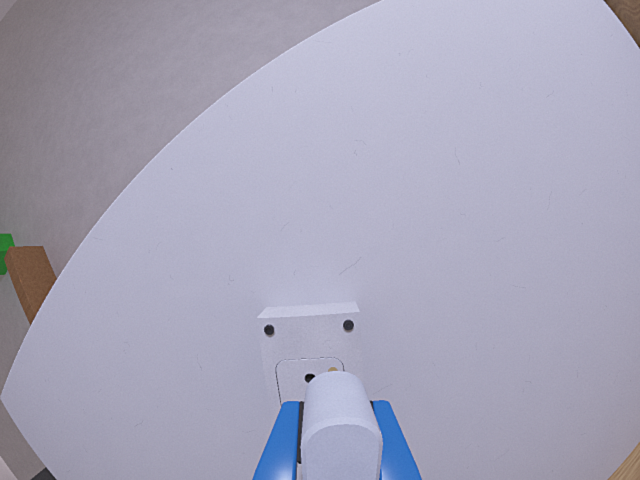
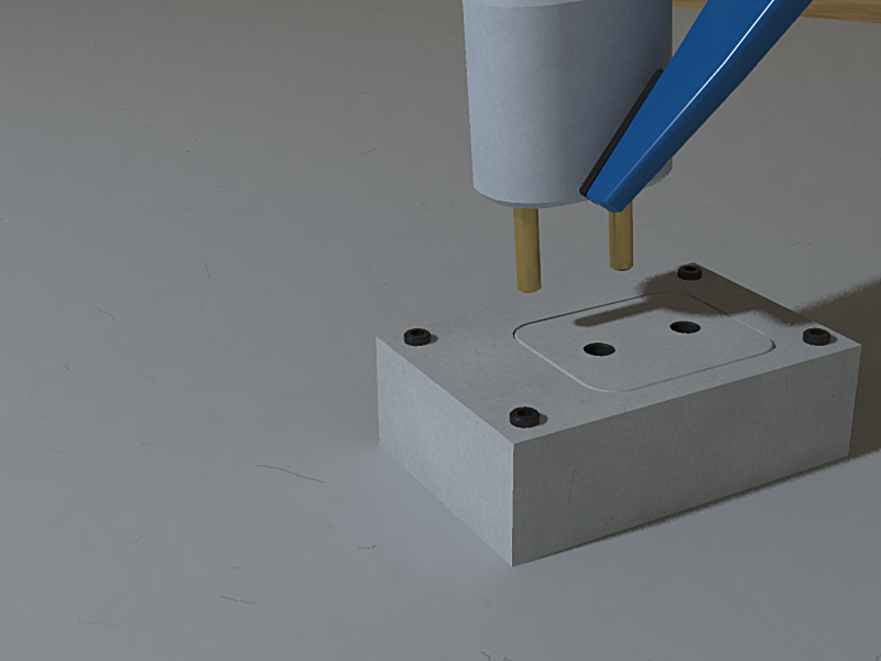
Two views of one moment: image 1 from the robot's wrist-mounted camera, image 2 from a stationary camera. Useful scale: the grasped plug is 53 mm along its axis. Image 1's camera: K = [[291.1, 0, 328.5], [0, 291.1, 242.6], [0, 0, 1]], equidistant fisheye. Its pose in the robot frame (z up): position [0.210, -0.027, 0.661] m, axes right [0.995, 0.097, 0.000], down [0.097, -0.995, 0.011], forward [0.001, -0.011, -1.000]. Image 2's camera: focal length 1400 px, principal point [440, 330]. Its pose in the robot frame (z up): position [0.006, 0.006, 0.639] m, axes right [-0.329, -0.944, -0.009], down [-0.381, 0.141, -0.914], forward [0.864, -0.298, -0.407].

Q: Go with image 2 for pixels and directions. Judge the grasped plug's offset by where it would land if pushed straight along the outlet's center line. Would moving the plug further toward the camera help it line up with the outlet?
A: Yes
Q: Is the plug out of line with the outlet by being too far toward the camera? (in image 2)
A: No
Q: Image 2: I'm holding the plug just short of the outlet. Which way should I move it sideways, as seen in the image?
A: Right.
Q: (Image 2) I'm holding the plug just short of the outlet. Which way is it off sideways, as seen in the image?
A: Left.
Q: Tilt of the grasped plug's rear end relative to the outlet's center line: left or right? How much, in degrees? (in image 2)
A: left, 3 degrees
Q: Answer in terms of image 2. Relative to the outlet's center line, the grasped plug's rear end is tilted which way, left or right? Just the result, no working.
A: left
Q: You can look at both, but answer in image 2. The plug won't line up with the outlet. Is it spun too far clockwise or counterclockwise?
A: It's spun 4° too far clockwise.
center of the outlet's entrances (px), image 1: [312, 395]
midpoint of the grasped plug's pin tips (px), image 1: [332, 389]
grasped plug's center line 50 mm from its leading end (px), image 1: [341, 462]
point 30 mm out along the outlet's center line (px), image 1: [308, 431]
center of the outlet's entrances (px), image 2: [643, 338]
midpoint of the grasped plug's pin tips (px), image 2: [576, 278]
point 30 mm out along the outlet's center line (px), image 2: [651, 177]
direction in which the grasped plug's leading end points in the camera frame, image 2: [0.07, 0.92, 0.39]
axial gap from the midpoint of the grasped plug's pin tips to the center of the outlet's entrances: 9 mm
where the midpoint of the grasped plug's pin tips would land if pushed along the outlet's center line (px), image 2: [574, 326]
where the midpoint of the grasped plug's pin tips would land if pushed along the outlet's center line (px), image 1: [332, 380]
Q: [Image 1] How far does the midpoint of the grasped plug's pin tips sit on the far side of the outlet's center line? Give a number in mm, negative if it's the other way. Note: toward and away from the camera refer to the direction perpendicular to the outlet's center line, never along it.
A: -9
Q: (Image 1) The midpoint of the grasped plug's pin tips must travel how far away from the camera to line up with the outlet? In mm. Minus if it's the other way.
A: 9
